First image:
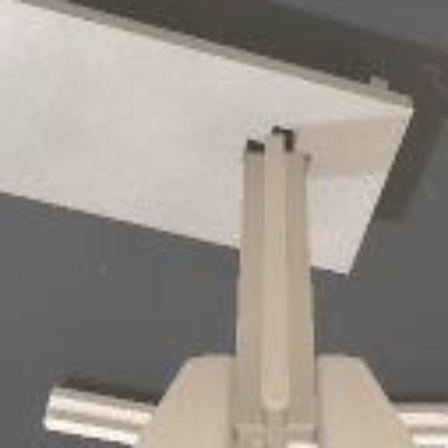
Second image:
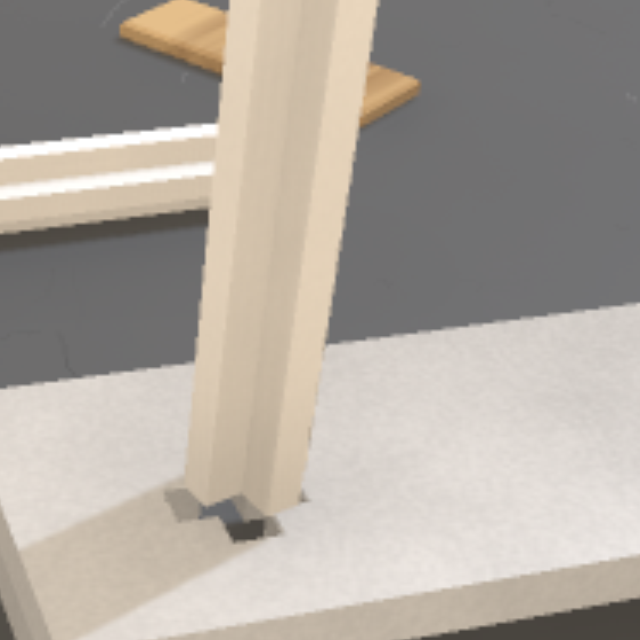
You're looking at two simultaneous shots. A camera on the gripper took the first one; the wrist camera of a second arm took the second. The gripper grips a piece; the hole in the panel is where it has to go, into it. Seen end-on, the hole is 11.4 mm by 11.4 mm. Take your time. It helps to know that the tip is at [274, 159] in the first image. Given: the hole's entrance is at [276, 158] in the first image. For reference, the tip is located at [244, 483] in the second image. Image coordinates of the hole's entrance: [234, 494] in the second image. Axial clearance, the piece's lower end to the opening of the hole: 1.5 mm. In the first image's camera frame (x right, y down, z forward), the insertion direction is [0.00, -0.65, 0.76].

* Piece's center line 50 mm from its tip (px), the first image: [275, 333]
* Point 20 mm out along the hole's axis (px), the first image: [277, 218]
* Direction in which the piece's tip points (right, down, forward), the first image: [0.00, -0.65, 0.76]
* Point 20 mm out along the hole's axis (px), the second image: [259, 291]
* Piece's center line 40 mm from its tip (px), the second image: [302, 21]
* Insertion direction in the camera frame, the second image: [-0.03, 0.77, 0.64]
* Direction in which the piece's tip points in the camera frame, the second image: [-0.03, 0.77, 0.64]
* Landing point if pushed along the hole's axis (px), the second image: [242, 497]
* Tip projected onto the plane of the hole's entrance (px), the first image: [274, 155]

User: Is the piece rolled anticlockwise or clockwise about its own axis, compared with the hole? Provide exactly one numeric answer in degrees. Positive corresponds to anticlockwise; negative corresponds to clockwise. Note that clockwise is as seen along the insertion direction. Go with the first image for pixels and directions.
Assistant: 16

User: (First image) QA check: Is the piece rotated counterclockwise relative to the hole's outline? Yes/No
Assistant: Yes
